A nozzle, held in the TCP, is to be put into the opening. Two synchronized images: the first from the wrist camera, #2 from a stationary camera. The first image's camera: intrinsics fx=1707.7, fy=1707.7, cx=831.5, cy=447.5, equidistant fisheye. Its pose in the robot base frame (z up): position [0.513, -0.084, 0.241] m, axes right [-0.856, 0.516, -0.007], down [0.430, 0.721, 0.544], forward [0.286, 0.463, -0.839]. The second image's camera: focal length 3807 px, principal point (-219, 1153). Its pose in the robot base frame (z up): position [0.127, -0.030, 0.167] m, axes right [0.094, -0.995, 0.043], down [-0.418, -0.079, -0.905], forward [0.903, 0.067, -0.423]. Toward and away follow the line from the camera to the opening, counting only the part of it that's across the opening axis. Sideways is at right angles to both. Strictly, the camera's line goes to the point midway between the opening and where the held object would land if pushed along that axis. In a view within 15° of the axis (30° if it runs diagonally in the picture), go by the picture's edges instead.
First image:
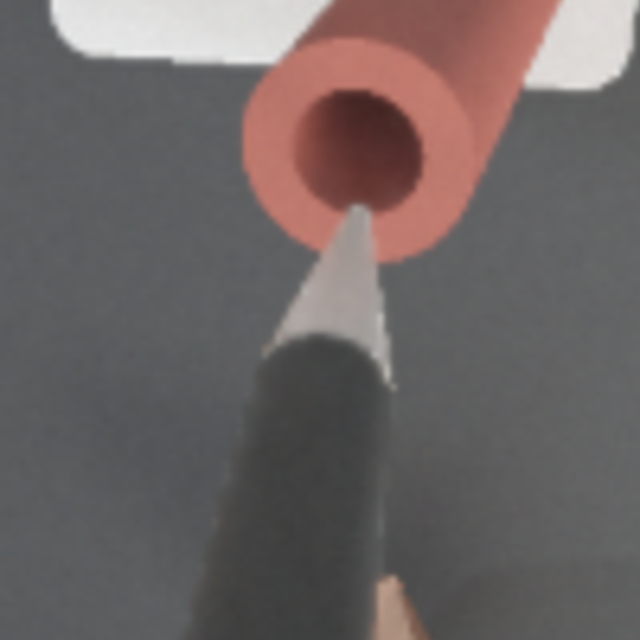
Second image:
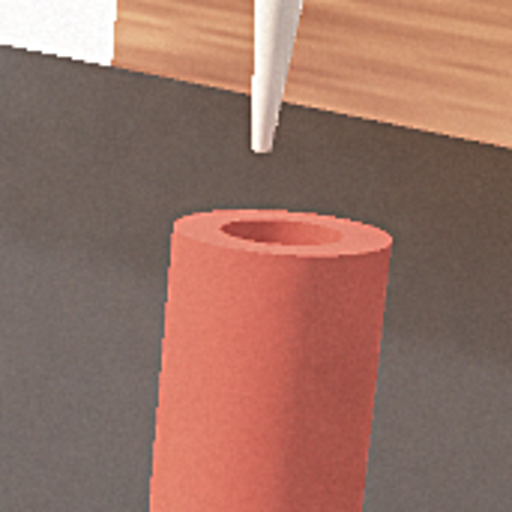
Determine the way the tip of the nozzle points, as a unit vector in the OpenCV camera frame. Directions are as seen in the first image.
[-0.20, -0.41, 0.89]
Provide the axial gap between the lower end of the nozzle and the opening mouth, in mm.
10 mm
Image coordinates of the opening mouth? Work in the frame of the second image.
(282, 232)
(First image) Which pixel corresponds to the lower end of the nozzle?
(358, 214)
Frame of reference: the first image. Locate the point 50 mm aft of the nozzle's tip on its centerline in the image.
(320, 403)
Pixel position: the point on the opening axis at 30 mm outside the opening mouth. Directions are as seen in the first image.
(277, 282)
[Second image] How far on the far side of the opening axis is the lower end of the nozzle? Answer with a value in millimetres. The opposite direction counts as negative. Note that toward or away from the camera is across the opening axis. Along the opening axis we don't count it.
-1
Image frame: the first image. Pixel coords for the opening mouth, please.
(357, 153)
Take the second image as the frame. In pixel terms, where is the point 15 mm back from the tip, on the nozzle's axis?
(275, 27)
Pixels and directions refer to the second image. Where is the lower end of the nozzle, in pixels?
(261, 148)
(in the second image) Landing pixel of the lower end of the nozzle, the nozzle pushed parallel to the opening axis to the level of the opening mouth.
(253, 231)
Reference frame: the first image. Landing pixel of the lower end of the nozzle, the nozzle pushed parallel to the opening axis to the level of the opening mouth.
(381, 175)
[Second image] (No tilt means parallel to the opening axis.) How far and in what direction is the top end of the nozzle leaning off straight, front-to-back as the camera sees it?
14.3° toward the camera
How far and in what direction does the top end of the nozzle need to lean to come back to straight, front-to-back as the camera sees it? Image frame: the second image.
14.3° away from the camera
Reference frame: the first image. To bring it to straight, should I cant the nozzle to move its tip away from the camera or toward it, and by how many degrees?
Tip toward the camera, 13.5°
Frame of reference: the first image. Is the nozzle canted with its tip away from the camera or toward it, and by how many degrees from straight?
Tip away from the camera, 13.5°
